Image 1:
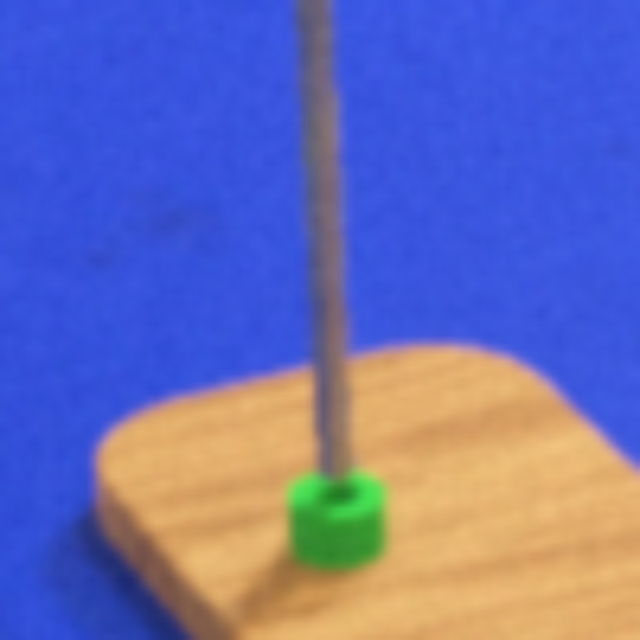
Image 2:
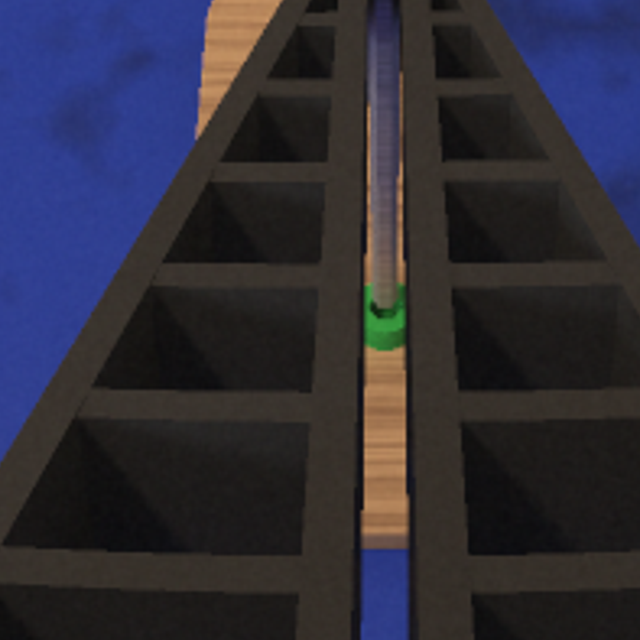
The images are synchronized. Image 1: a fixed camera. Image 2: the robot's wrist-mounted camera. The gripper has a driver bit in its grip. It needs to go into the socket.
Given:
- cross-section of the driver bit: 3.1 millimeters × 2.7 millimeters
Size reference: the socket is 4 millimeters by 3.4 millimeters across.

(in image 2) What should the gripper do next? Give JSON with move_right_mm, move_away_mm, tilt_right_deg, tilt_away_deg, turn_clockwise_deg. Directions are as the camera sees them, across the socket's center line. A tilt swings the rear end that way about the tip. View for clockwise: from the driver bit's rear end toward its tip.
{"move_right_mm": 0.0, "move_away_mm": 0.1, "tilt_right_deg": 0, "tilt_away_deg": 0, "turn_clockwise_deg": 0}
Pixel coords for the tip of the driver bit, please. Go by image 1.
[335, 474]
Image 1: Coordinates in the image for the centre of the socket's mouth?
[336, 493]
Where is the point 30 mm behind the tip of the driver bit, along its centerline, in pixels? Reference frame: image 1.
[319, 126]
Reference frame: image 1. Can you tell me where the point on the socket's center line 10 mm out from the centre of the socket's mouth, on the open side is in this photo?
[331, 379]
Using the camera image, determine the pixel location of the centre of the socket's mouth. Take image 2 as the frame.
[385, 305]
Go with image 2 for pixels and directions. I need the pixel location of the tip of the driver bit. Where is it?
[385, 299]
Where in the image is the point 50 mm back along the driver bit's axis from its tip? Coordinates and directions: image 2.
[384, 40]
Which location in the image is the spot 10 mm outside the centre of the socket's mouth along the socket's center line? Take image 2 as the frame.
[385, 263]
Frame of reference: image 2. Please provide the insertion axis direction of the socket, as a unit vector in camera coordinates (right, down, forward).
[0.02, 0.70, 0.71]
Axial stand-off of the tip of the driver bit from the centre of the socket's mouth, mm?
1.6 mm
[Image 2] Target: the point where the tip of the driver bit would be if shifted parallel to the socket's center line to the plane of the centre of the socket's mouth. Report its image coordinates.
[384, 306]
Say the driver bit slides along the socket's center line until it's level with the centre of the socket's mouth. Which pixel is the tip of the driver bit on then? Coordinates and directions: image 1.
[336, 492]
